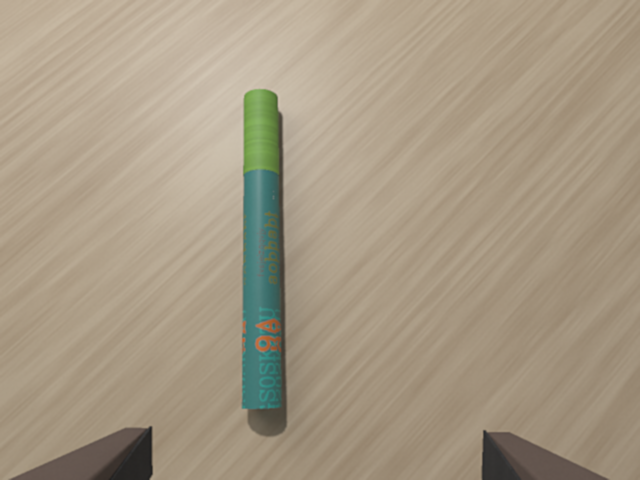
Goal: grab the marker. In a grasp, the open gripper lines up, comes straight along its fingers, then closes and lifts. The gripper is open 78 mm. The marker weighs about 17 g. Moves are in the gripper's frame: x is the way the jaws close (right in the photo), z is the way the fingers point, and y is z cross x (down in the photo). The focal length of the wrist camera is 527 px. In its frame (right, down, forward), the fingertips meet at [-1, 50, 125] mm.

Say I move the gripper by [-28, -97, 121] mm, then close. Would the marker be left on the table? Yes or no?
Yes

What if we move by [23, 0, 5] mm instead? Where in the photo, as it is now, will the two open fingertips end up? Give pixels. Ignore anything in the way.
[254, 441] and [570, 445]

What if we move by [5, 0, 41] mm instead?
[209, 389] and [458, 392]

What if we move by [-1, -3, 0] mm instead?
[146, 436] and [476, 440]
